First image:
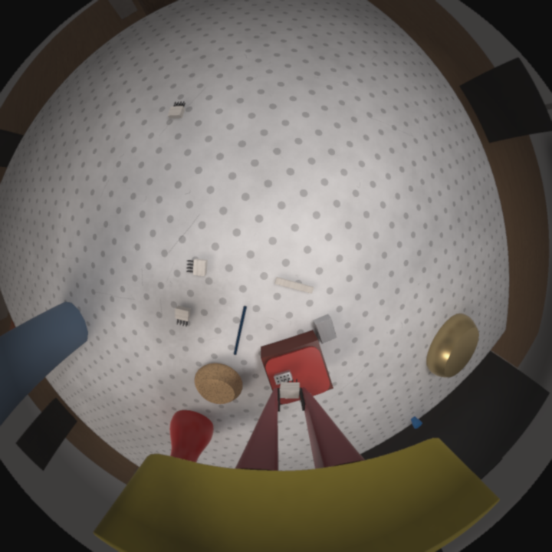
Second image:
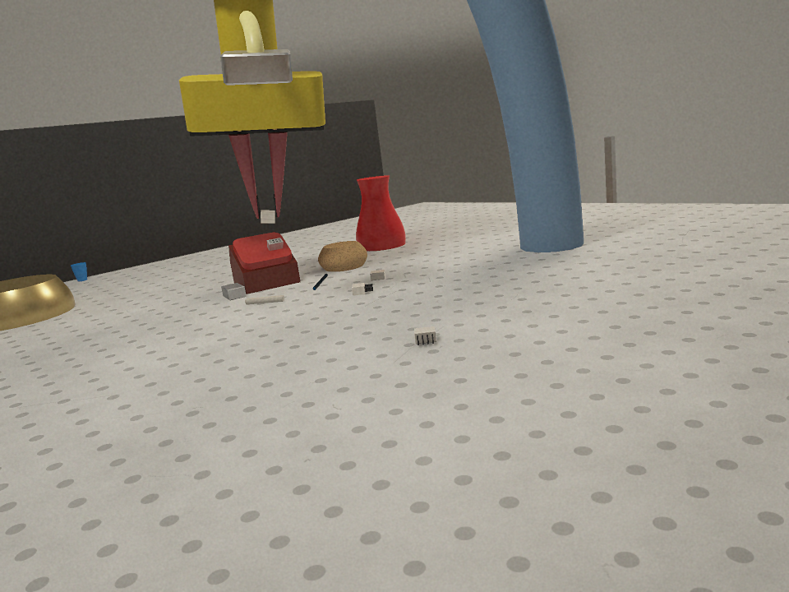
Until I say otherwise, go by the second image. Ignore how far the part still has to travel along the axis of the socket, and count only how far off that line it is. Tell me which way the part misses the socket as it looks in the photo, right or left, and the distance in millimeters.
Left, 6.9 millimeters
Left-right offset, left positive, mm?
6.9 mm
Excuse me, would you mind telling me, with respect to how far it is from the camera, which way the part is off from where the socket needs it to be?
Too near the camera
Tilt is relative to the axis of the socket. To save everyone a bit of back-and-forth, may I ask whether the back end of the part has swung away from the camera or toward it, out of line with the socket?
Away
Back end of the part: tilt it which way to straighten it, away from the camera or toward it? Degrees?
Toward the camera, 15°
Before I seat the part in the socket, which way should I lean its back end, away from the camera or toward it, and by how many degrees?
Toward the camera, by 15 degrees.
